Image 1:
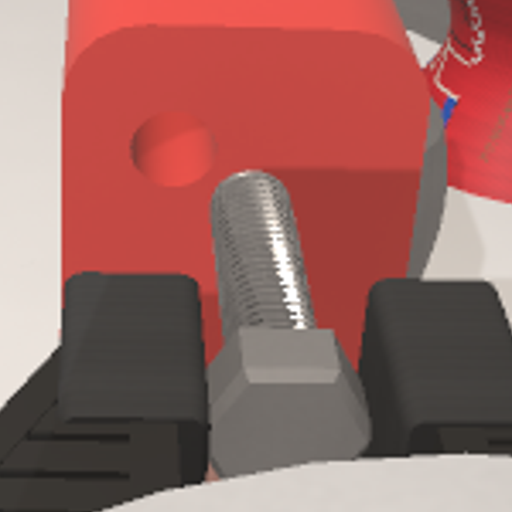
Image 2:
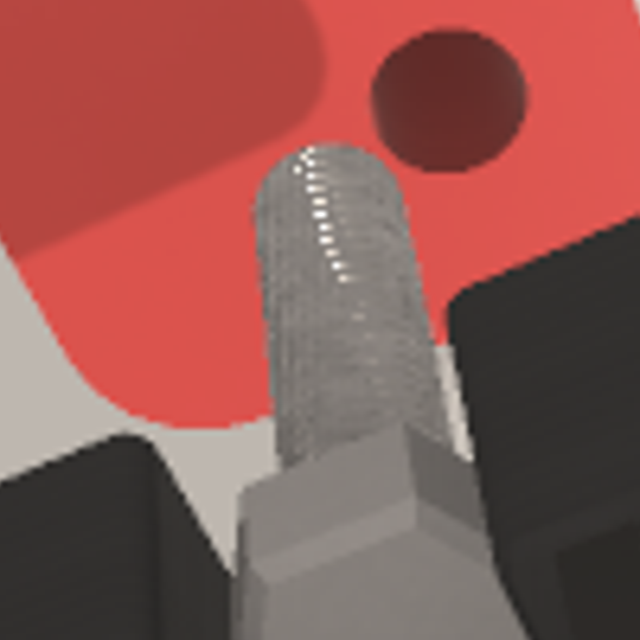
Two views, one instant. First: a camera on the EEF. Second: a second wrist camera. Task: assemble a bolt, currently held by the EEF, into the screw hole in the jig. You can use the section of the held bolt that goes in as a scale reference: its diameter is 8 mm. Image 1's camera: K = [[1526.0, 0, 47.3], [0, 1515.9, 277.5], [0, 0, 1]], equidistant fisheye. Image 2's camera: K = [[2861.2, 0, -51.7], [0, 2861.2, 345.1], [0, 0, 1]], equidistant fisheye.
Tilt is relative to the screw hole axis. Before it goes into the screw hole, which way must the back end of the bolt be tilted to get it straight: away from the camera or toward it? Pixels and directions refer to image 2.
The back end must be tilted 1.6° toward the camera.

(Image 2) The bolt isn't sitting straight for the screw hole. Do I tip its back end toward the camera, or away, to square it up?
Toward

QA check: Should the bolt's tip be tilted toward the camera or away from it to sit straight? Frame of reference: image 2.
The tip should be tilted 1.6° away from the camera.

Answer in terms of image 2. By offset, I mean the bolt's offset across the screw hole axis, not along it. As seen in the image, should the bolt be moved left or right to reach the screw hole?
Right

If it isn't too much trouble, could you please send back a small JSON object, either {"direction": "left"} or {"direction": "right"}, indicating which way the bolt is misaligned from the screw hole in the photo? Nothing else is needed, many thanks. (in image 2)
{"direction": "left"}
